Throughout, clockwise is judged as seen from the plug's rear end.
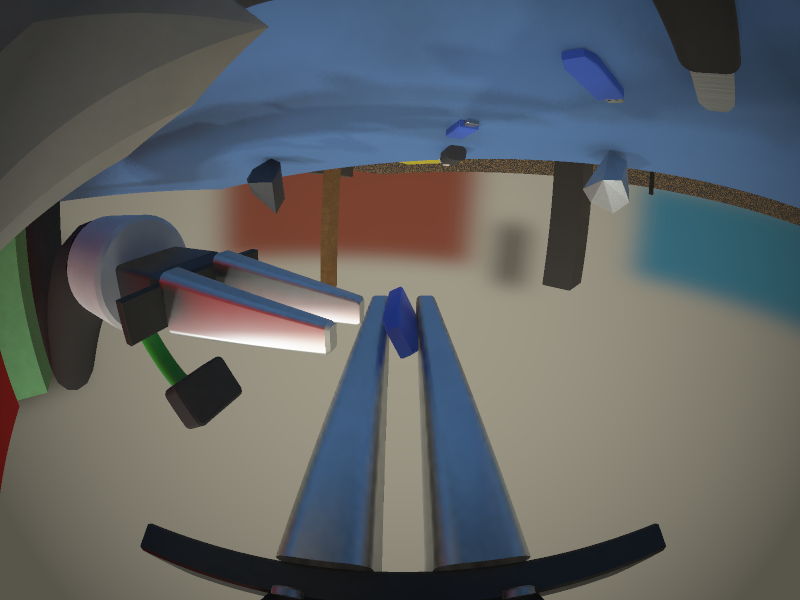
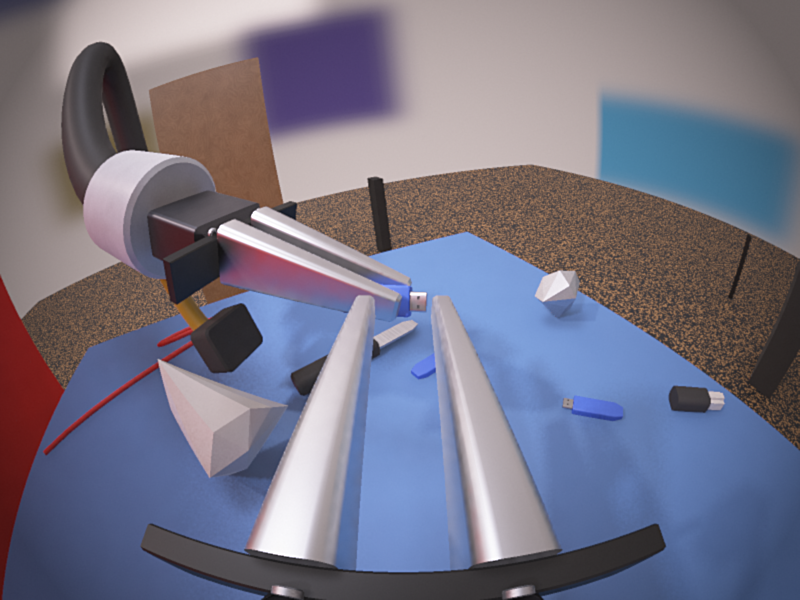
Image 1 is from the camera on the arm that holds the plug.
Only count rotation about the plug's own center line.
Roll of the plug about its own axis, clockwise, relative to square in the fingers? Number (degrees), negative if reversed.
-26
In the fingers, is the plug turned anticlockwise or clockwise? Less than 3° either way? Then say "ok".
anticlockwise
